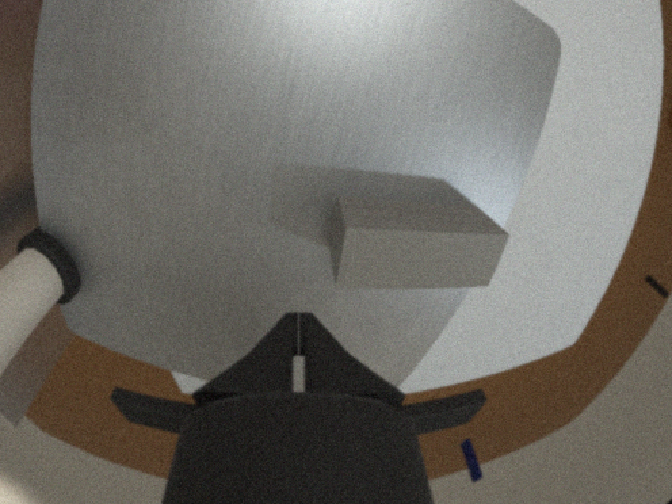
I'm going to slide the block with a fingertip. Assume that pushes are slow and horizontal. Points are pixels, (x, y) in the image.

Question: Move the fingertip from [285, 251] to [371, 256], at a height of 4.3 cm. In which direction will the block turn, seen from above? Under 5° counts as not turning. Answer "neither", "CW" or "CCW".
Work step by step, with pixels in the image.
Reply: In the image, it goes mostly right.
The center of mass is at [418, 243]. Projected to the push's height, it's at [427, 257].
The push's line passes through the center of mass.
Pushing right, through the center of mass, slides it with almost no turn.
Answer: neither
